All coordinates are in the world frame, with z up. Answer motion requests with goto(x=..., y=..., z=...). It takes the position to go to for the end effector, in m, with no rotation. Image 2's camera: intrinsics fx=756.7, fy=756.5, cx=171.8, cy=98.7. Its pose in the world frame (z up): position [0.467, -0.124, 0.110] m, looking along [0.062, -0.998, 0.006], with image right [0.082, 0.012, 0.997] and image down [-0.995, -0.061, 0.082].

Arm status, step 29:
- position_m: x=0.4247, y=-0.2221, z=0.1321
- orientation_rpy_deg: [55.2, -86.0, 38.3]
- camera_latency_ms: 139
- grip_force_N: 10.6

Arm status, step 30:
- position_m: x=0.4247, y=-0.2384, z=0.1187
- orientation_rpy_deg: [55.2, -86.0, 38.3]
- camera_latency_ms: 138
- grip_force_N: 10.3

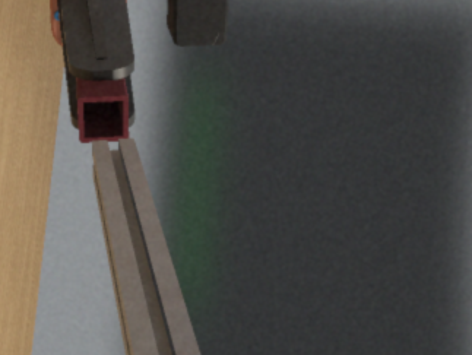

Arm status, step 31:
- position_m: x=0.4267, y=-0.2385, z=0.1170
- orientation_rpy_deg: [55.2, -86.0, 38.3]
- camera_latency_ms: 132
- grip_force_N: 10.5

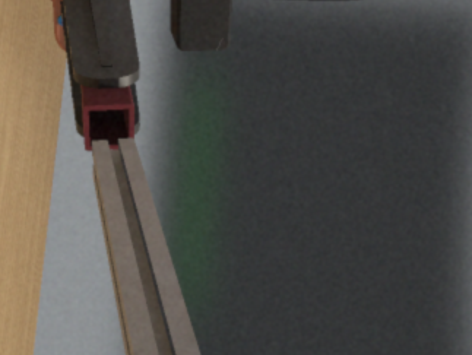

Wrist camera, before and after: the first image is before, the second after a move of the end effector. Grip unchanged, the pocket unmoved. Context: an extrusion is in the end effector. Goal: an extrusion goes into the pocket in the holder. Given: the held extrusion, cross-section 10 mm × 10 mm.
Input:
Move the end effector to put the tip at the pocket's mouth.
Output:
goto(x=0.4341, y=-0.2528, z=0.1144)
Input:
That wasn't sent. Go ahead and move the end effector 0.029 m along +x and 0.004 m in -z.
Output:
goto(x=0.4557, y=-0.2385, z=0.1130)
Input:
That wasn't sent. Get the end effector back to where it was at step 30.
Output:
goto(x=0.4247, y=-0.2384, z=0.1187)
